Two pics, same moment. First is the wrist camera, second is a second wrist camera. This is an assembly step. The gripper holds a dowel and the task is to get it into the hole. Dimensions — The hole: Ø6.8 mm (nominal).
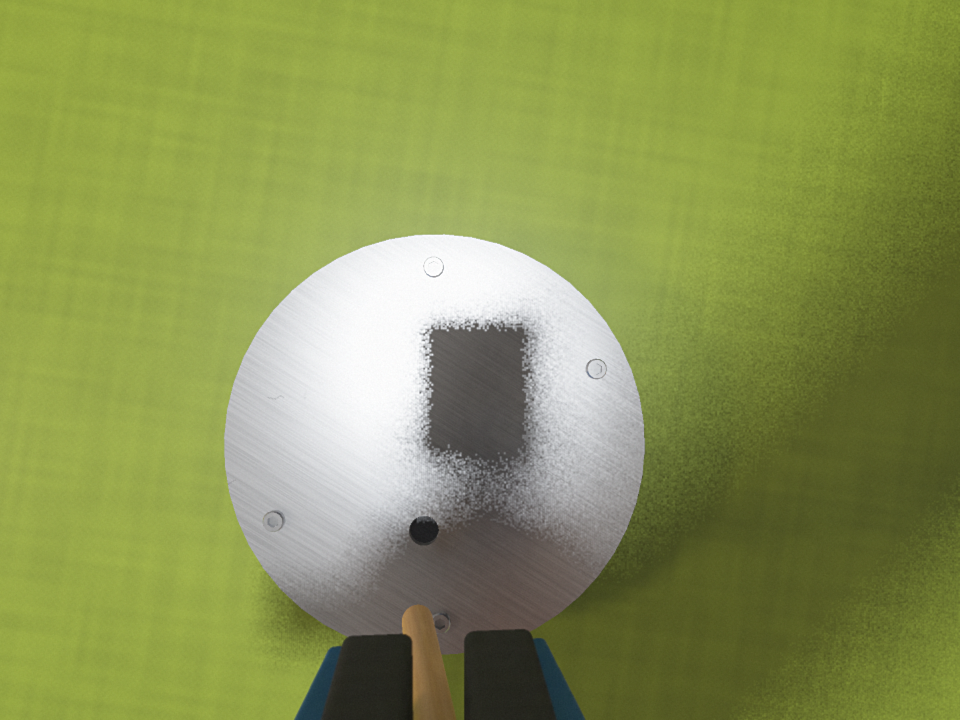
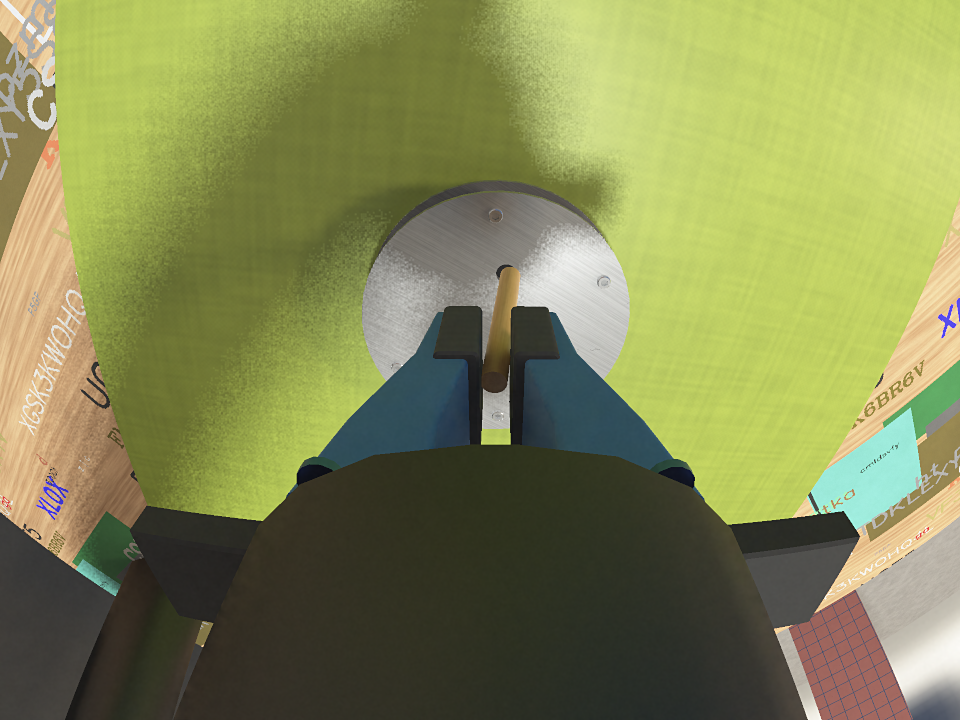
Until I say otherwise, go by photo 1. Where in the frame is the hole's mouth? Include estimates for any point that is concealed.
(423,530)
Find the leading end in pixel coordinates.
(417,620)
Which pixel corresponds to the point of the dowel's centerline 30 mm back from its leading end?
(430,700)
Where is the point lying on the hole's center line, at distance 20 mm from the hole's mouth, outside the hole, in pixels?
(417,559)
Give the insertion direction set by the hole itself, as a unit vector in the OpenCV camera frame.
[-0.03, 0.01, 1.00]
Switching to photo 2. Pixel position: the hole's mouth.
(506,273)
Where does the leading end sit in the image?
(510,275)
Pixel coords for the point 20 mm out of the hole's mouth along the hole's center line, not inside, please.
(509,300)
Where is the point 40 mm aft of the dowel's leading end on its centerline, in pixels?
(497,358)
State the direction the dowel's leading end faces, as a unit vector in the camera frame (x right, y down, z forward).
[0.12, -0.59, 0.80]
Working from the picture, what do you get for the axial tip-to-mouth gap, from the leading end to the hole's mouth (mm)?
24.3 mm
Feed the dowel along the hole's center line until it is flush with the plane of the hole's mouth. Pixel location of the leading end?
(505,245)
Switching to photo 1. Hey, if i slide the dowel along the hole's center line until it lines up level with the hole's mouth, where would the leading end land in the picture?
(425,574)
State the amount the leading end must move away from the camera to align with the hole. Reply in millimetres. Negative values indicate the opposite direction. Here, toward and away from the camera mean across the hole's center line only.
-9.7
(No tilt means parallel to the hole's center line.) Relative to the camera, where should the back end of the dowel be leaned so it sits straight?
Away from the camera
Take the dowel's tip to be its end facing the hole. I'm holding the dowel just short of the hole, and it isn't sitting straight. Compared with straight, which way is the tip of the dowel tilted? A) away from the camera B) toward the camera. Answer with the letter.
A
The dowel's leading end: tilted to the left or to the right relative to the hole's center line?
Left
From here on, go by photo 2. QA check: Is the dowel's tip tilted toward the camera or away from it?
The tip is tilted 2° toward the camera.
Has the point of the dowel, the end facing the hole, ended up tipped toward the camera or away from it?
Toward the camera
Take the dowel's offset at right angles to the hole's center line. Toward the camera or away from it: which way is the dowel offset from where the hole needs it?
Toward
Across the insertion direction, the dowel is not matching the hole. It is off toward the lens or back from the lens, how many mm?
Toward the lens, 9.9 mm.
